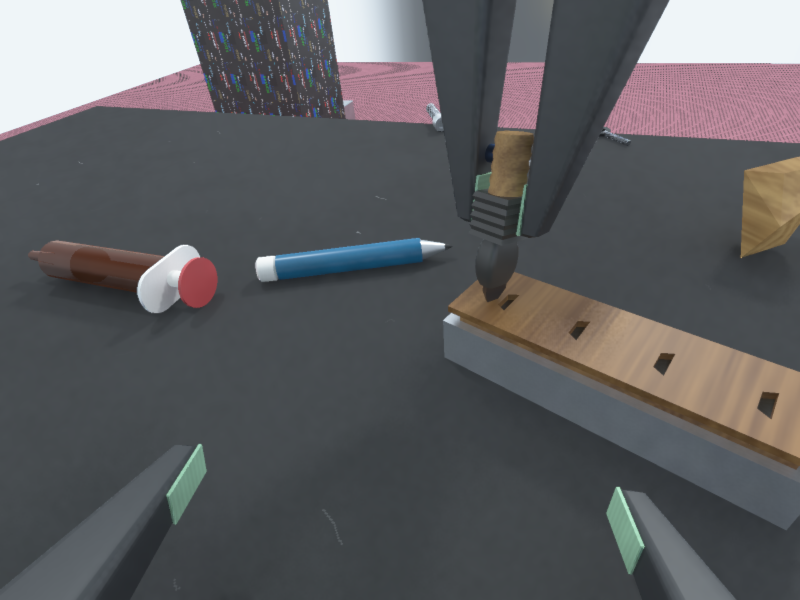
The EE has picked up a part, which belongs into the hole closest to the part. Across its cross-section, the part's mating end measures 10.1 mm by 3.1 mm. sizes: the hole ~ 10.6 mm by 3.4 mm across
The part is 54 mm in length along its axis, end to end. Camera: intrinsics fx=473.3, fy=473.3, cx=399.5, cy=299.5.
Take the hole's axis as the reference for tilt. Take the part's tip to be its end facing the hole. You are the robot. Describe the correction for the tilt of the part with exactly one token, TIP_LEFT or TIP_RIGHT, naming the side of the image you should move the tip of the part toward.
TIP_RIGHT

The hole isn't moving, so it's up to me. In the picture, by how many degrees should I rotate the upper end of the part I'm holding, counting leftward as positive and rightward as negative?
4.7°

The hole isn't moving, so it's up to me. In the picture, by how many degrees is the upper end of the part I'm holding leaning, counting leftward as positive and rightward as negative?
-4.7°

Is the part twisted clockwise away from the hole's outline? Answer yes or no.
Yes

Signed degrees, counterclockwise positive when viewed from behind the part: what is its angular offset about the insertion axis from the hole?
-11.3

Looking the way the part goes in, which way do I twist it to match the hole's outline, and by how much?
Counterclockwise, 11.3°

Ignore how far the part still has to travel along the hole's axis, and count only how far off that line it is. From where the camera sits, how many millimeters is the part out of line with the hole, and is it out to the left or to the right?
5.5 mm, to the left

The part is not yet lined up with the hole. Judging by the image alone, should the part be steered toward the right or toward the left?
Toward the right

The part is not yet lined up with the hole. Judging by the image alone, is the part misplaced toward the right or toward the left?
Toward the left

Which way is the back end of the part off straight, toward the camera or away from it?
Away from the camera, by 13.0°.

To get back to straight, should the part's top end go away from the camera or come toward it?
Toward

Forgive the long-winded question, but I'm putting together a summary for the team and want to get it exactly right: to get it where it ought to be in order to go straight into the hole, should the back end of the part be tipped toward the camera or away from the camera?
Toward
